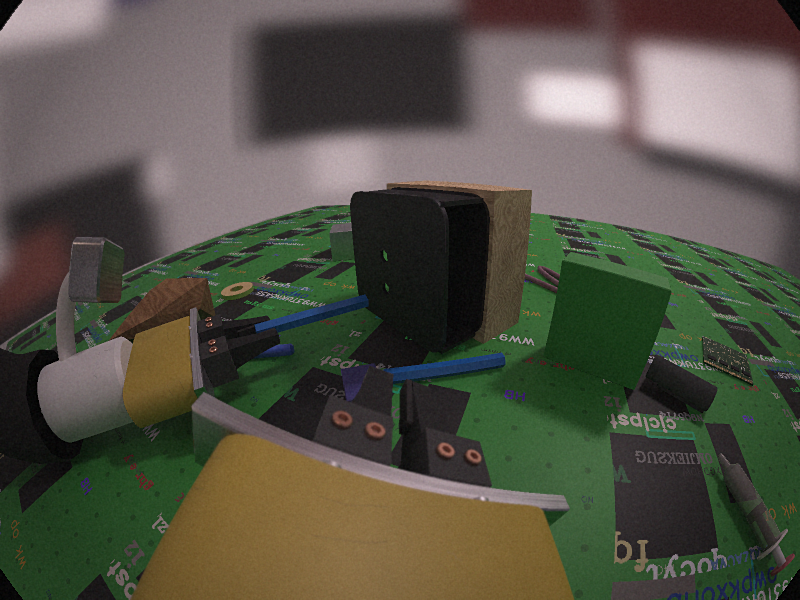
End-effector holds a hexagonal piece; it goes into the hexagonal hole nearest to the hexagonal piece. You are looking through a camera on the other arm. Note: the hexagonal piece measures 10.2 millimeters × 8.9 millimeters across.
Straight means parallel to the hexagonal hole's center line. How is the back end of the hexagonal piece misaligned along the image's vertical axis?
Tilted up
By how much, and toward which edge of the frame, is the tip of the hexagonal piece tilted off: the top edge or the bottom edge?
3° toward the bottom edge
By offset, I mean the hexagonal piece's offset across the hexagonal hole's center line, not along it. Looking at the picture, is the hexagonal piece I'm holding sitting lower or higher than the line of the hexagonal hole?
lower
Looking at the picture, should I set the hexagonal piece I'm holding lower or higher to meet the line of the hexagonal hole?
higher
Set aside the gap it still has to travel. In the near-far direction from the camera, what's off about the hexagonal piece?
It's too near the camera.
